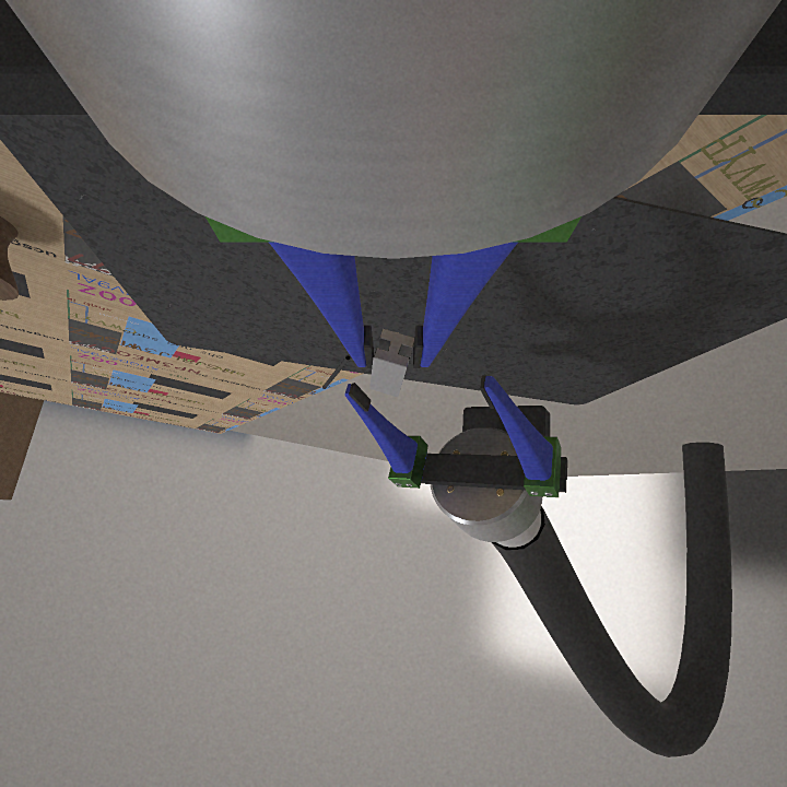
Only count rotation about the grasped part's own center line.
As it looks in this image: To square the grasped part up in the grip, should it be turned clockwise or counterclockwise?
counterclockwise
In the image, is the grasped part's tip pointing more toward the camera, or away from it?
away
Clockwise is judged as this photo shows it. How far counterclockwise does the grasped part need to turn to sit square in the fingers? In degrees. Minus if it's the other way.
+16
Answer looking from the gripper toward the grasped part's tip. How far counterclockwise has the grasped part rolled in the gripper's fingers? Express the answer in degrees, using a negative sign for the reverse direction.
-16
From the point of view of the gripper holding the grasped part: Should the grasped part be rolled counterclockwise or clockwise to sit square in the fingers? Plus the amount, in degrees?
counterclockwise, 16°
